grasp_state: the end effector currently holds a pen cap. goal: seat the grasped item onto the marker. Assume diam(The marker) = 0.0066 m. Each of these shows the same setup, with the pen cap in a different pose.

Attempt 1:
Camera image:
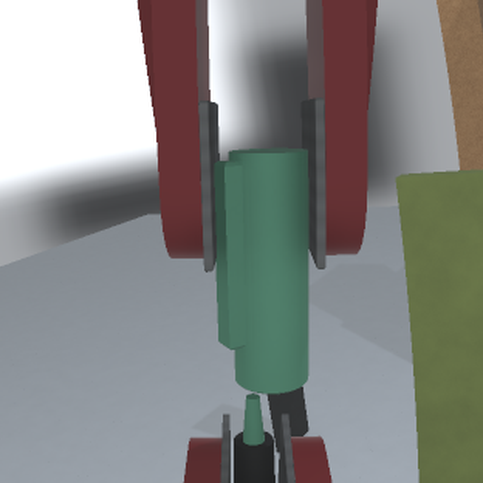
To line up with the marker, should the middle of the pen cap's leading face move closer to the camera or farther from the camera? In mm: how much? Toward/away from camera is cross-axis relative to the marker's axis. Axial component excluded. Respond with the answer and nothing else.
farther, 0.4 mm

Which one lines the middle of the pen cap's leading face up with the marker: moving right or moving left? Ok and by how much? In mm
left, 2.7 mm
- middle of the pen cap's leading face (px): (271, 378)

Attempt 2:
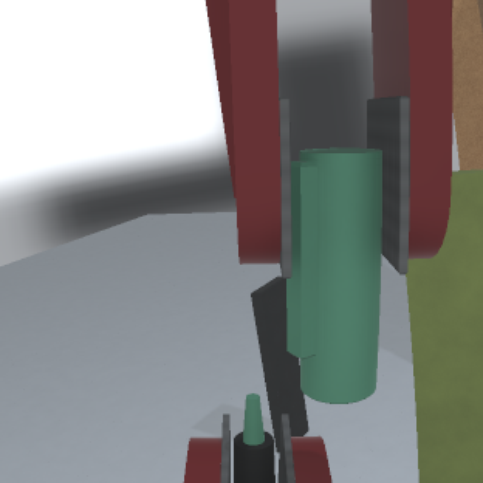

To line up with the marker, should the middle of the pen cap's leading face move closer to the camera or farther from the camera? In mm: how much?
farther, 3.5 mm

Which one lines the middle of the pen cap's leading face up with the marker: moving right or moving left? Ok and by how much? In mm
left, 12.0 mm
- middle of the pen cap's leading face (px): (338, 387)

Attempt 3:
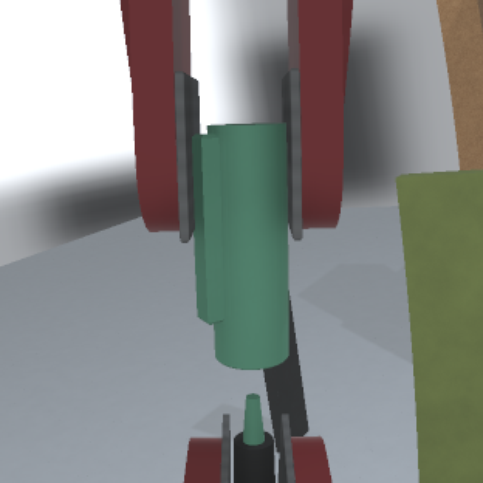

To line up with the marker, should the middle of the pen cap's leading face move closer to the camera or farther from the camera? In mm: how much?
0.0 mm

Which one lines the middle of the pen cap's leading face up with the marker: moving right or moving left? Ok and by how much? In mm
0.0 mm
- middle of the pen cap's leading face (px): (252, 355)

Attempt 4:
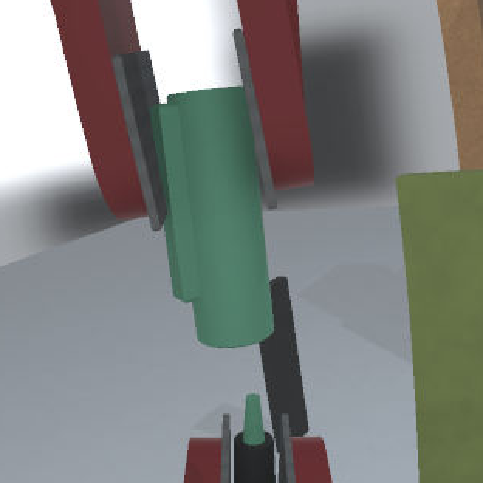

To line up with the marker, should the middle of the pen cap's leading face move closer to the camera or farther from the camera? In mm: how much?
farther, 3.0 mm

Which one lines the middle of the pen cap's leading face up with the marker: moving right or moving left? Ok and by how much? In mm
right, 2.1 mm
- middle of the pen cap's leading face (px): (235, 334)

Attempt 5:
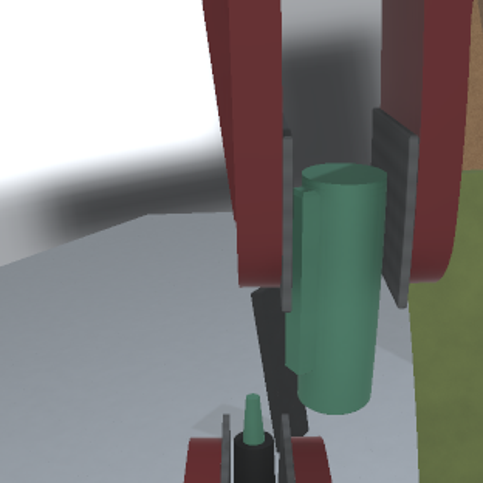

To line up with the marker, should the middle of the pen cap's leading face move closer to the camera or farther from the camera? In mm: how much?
farther, 1.2 mm

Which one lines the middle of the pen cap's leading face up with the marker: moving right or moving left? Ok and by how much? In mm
left, 11.6 mm
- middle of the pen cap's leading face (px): (334, 394)

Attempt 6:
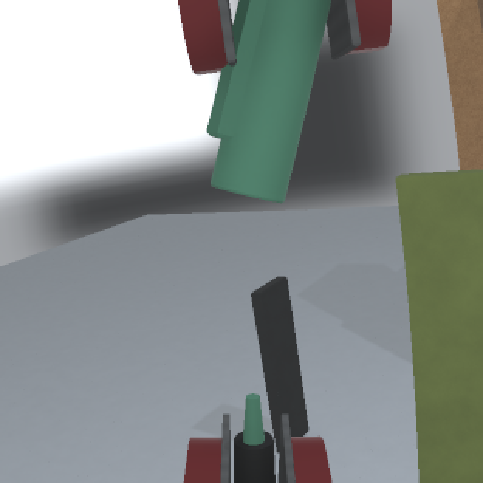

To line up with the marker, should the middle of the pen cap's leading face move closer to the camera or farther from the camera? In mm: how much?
closer, 2.1 mm

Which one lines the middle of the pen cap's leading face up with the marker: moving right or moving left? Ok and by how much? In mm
right, 0.2 mm
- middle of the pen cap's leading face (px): (246, 194)
